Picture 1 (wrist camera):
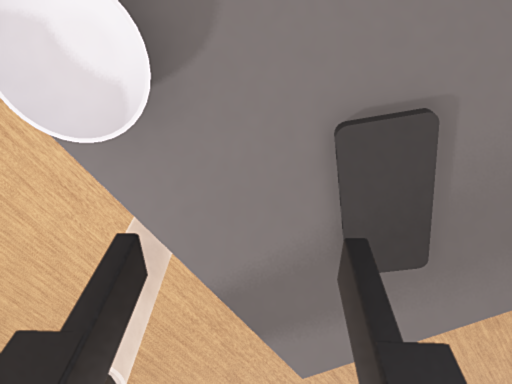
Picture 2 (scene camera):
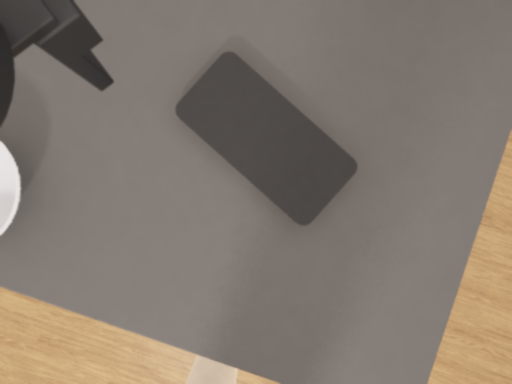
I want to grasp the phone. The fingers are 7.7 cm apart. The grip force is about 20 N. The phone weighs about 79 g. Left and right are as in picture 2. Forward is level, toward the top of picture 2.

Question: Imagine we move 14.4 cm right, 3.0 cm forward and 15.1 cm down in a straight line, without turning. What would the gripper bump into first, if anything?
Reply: The phone
